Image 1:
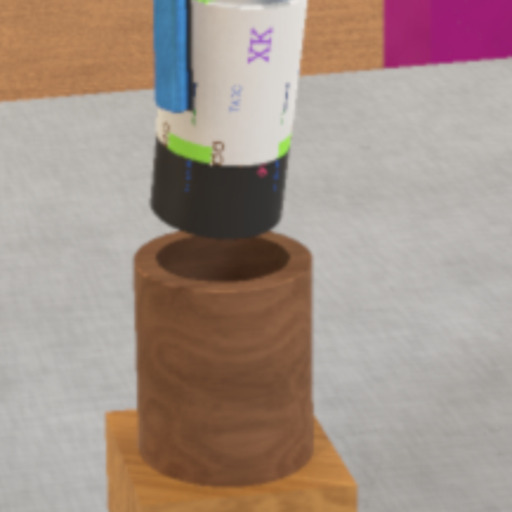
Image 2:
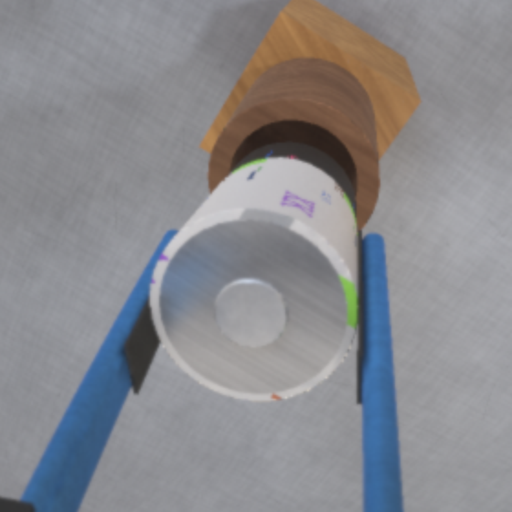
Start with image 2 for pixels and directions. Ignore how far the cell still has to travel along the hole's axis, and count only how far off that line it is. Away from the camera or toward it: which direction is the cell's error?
Away from the camera.
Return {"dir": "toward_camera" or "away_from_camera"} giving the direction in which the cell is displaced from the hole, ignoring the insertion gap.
{"dir": "away_from_camera"}
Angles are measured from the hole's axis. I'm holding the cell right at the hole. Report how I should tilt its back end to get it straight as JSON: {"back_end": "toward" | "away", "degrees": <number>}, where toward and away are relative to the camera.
{"back_end": "away", "degrees": 9}
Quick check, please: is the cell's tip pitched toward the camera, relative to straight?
No
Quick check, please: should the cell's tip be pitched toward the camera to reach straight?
Yes
